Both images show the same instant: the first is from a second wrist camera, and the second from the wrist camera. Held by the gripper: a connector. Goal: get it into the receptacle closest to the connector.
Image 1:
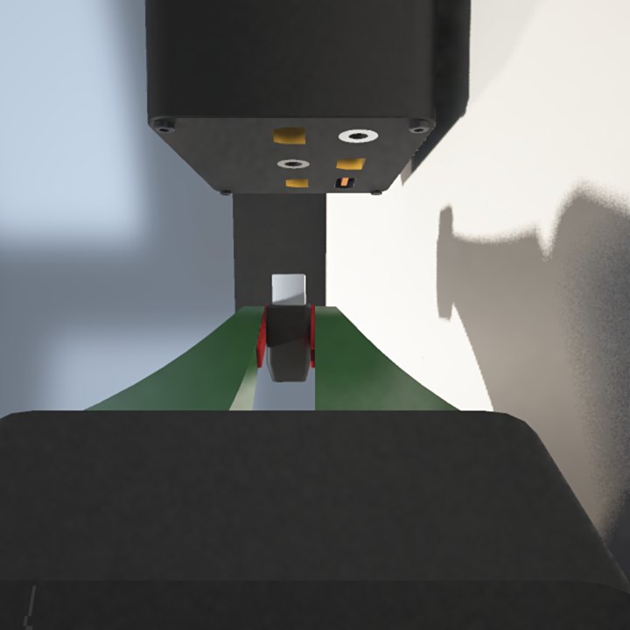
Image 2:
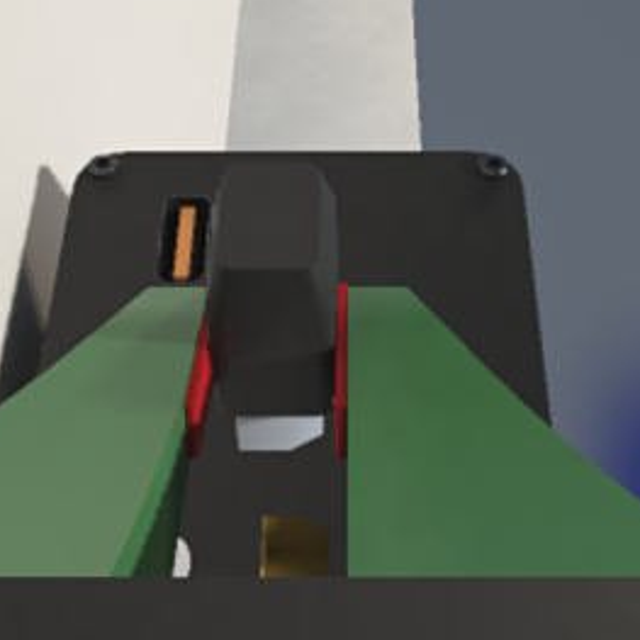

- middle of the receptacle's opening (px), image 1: [288, 136]
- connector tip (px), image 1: [289, 274]
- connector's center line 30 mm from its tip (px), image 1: [290, 368]
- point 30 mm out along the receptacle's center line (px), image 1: [288, 233]
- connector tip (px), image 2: [283, 397]
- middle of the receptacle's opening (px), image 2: [295, 564]
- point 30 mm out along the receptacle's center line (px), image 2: [287, 454]
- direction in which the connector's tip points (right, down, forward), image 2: [0.00, 0.63, 0.78]
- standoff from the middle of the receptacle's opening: 43 mm
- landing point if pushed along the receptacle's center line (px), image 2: [294, 564]
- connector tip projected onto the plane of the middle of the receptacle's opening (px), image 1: [288, 136]
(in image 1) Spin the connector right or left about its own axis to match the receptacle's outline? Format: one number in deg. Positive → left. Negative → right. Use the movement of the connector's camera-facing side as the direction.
0
